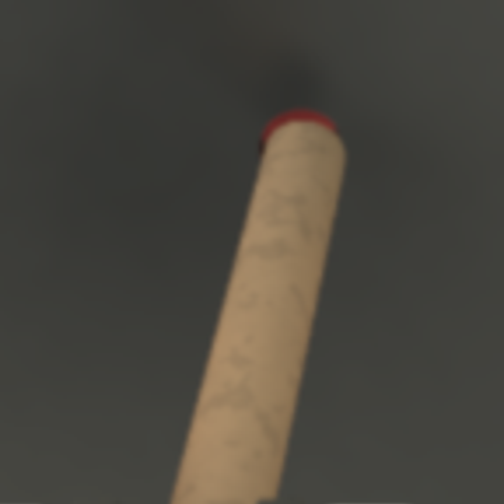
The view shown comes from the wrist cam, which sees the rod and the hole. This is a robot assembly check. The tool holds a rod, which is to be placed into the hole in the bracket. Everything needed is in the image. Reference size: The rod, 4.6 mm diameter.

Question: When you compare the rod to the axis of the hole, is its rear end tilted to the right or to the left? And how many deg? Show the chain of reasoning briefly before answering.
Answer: Leading end at [305, 156]
20 mm back along its center line: [255, 367]
If it were straight, that would be at [327, 345]
The difference has a component of 74.6 px to the left
At about 20.1 px/mm, that's 74.6 / 20.1 = 3.7 mm
Its rear end leans asin(3.7 / 20) = 11° that way, so its leading end points to the right
Answer: 11° left

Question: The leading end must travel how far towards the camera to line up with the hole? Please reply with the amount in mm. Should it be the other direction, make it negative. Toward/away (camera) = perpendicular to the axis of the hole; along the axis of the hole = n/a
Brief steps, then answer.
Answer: Leading end at [305, 156], hole at [299, 147]
Gap along the axis ≈ 4.5 mm
Pushed straight in, it lands at [301, 121]
Its miss has a component of 26.0 px nearer to the camera
Scale that way ≈ 14.89 px/mm
Offset = 26.0 / 14.89 = 1.7 mm
Answer: -1.7

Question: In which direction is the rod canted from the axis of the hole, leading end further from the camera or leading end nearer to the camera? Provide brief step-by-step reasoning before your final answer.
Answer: Leading end at [305, 156]
20 mm back along its center line: [255, 367]
If it were straight, that would be at [327, 345]
The difference has a component of 17.8 px further from the camera
At about 16.66 px/mm, that's 17.8 / 16.66 = 1.1 mm
Its rear end leans asin(1.1 / 20) = 3° that way, so its leading end points nearer to the camera
Answer: Nearer

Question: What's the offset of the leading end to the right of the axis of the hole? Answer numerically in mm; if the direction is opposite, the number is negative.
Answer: 0.3
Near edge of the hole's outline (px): [295, 110]
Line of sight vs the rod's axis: 33°
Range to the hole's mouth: 11.5 cm
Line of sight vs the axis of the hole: 28°
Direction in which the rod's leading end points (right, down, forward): [0.19, -0.64, 0.74]
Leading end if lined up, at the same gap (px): [303, 183]
